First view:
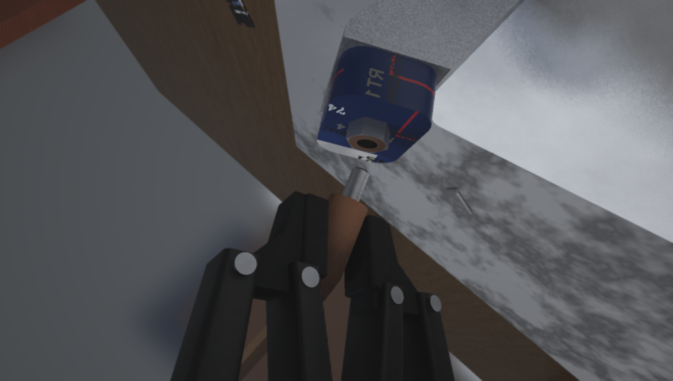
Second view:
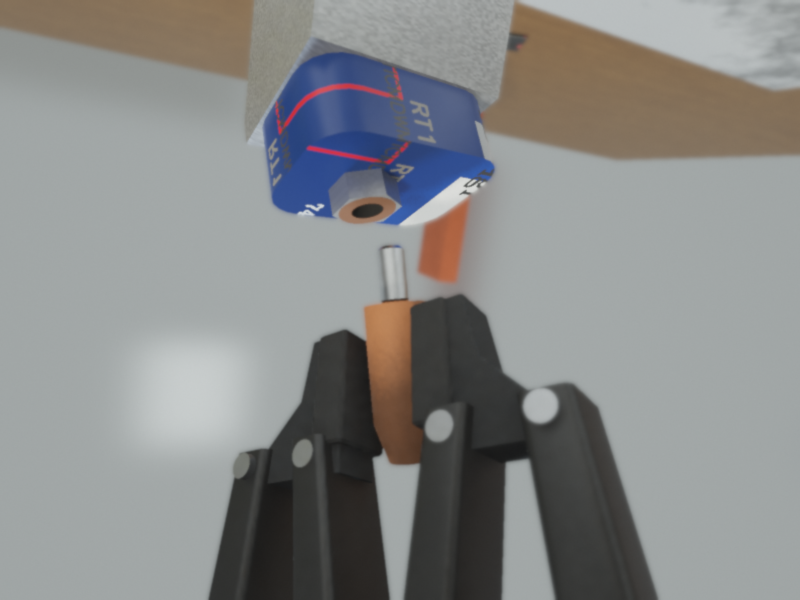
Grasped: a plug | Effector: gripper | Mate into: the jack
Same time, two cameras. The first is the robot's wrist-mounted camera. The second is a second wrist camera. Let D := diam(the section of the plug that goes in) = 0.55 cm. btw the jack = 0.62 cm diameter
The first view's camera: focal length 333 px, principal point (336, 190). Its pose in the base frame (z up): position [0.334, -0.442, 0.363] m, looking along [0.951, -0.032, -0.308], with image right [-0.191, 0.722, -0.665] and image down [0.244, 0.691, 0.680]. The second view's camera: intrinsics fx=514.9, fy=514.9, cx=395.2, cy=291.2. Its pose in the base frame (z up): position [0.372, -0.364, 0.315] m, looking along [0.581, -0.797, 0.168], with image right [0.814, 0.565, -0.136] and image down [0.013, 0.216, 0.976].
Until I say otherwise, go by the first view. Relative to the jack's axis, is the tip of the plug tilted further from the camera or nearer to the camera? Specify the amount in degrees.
further, 1°
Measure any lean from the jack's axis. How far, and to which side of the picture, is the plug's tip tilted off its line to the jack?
11° to the right
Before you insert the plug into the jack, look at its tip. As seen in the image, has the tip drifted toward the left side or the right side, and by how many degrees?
The right side, 11 degrees
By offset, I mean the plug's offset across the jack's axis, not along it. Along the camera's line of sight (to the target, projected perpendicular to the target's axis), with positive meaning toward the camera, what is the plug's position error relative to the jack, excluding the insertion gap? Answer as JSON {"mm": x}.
{"mm": -3}
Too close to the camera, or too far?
Too far.
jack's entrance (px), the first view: (367, 144)
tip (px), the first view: (361, 170)
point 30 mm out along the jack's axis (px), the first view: (349, 242)
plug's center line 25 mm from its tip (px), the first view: (330, 247)
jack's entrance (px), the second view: (367, 210)
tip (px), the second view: (389, 246)
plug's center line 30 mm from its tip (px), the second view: (405, 407)
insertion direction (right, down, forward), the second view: [-0.18, -0.94, 0.28]
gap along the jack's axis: 7 mm
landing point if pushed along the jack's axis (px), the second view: (383, 211)
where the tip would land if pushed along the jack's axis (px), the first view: (365, 148)
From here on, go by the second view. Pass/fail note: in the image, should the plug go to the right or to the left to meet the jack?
To the left
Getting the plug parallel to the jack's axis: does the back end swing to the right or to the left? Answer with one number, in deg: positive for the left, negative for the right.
-5
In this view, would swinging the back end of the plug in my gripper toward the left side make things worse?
Yes
